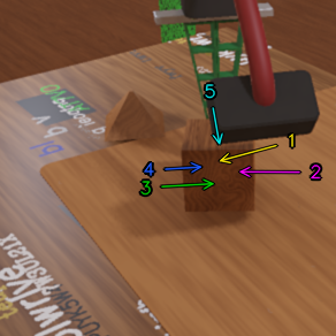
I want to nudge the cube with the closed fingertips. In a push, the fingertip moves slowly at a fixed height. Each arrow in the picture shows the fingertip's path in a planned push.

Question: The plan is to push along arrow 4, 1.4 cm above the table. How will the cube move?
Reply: It slides, and turns clockwise by about 20° (seen from above).

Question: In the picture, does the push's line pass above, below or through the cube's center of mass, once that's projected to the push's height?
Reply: Above it

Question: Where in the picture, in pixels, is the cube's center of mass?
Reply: (220, 164)

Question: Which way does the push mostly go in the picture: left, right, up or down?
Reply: right
